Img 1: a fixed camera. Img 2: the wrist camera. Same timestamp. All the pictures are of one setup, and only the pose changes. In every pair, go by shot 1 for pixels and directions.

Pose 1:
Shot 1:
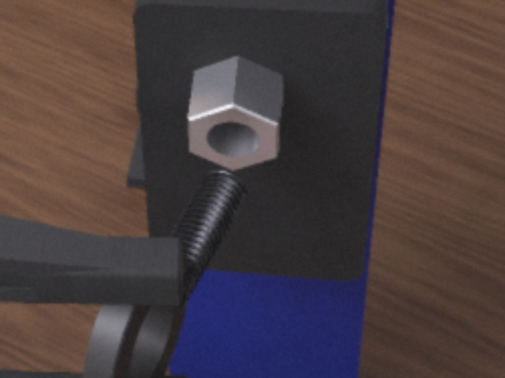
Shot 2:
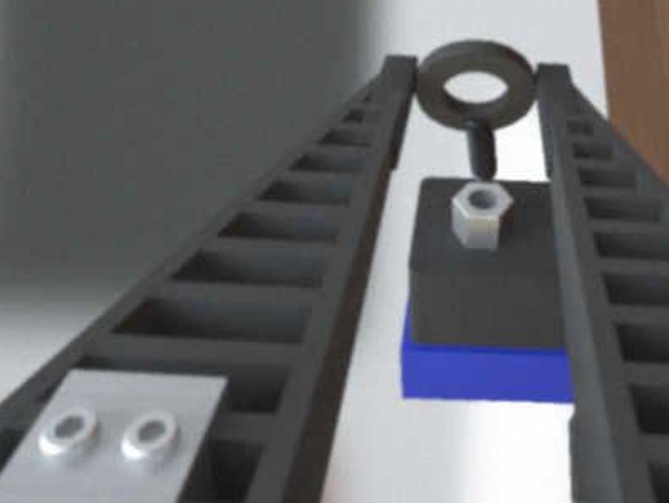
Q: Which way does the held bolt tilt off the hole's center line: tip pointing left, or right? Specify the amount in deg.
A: 18° right
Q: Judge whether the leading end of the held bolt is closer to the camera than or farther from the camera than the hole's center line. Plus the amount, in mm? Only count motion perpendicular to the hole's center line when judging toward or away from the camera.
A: 0.1 mm farther
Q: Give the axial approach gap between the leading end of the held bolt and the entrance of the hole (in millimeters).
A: 10.4

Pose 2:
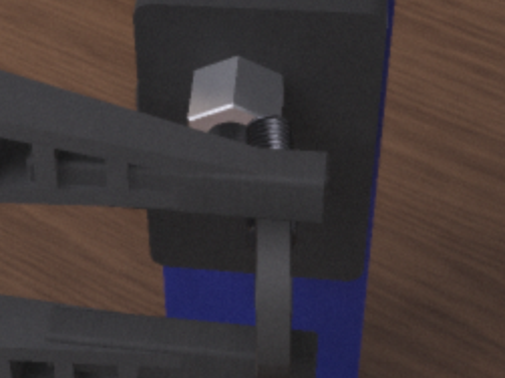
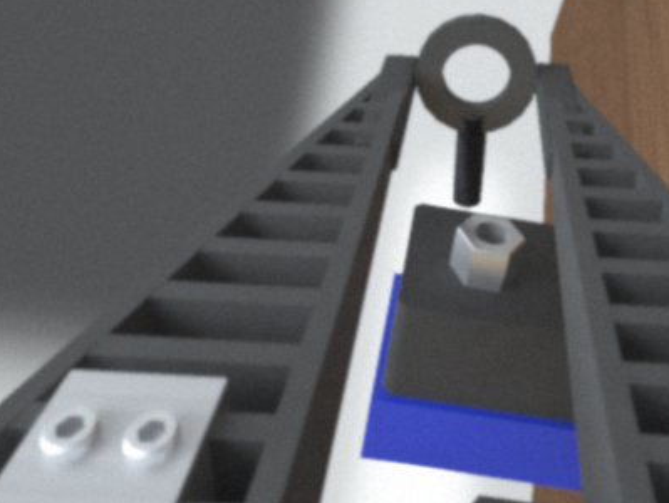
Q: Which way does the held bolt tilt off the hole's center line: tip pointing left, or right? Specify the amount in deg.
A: 4° left
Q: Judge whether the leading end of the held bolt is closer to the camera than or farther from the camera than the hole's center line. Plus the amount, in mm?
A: 7.8 mm closer
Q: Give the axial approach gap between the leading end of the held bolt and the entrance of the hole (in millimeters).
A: 3.9

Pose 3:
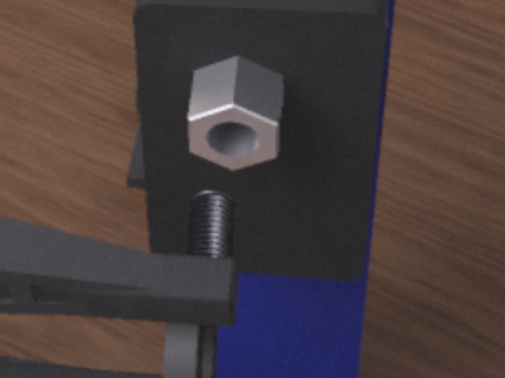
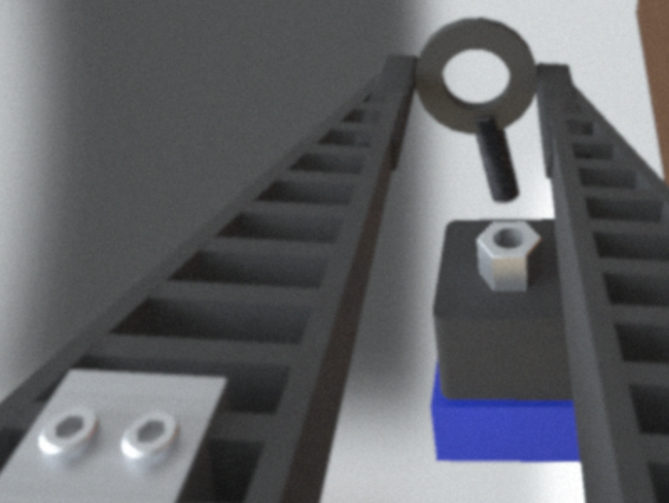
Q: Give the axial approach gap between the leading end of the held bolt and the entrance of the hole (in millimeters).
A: 15.1

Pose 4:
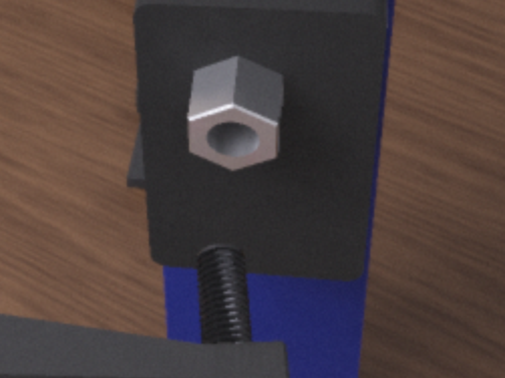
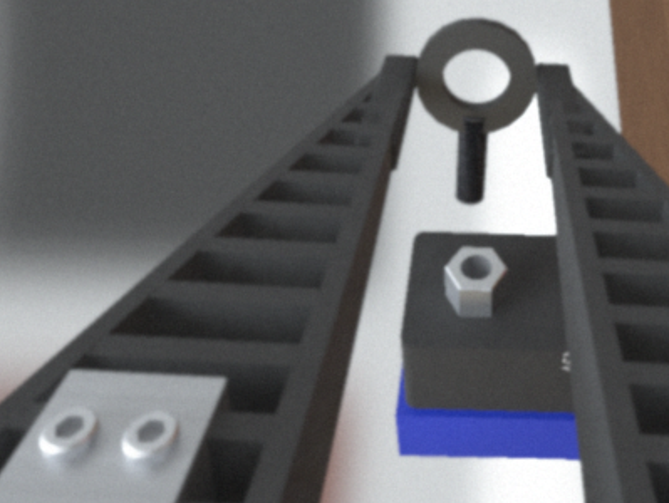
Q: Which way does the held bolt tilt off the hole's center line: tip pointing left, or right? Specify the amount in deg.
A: 9° left
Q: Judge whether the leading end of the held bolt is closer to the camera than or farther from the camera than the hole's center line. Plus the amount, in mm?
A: 1.8 mm closer
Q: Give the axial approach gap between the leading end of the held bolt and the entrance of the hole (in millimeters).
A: 26.5
